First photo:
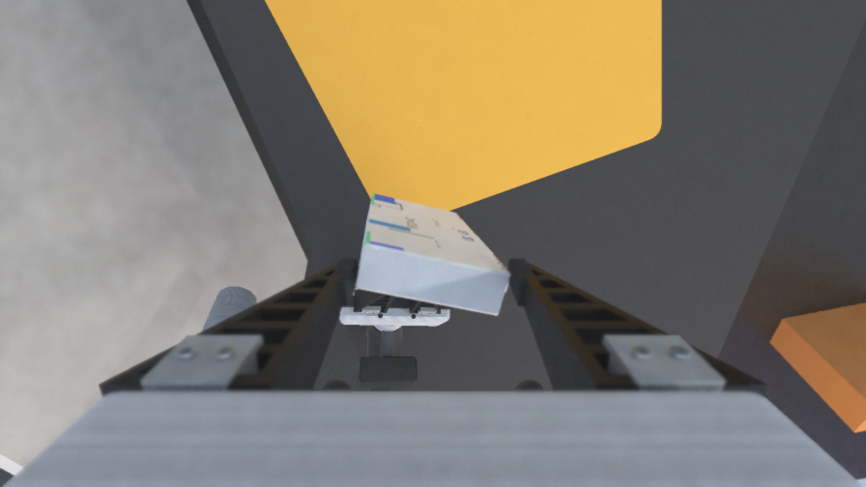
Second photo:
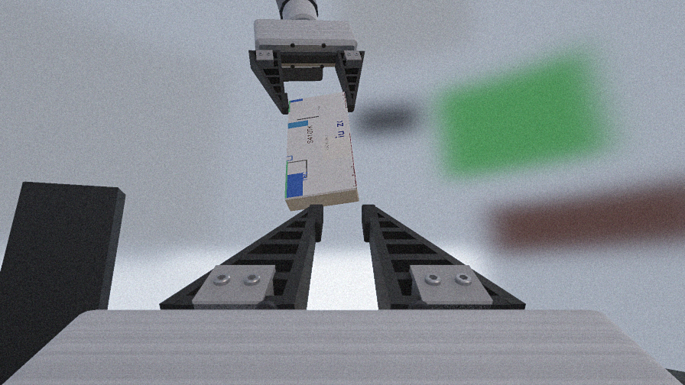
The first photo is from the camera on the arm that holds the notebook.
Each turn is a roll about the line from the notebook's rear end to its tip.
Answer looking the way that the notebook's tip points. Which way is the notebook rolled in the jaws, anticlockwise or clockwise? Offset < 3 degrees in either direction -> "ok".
Clockwise
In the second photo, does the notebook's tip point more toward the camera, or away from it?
Toward
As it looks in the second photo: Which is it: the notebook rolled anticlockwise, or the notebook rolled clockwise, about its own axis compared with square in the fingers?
Anticlockwise
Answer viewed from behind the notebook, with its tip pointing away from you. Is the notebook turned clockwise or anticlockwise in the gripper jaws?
Clockwise
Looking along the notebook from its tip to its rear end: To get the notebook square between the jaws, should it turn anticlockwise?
No
